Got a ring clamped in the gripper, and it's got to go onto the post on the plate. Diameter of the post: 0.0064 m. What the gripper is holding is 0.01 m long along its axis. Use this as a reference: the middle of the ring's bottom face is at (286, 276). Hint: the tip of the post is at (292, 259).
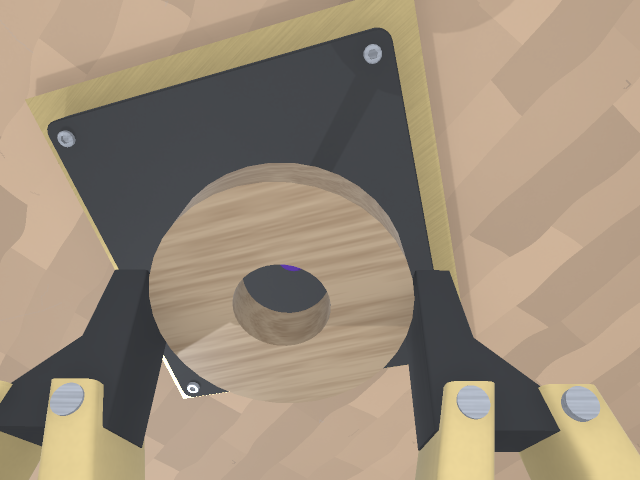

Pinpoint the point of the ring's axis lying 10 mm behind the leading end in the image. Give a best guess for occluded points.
(281, 305)
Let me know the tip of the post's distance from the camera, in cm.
9.4 cm
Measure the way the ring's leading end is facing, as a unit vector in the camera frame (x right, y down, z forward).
[0.02, -0.45, 0.89]
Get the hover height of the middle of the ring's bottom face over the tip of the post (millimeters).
5 mm
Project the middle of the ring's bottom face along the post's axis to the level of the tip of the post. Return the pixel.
(289, 265)
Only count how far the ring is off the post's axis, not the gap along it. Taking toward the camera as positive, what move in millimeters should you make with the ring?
2 mm
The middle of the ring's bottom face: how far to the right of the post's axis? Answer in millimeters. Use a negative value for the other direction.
0
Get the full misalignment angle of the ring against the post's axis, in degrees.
3.0°
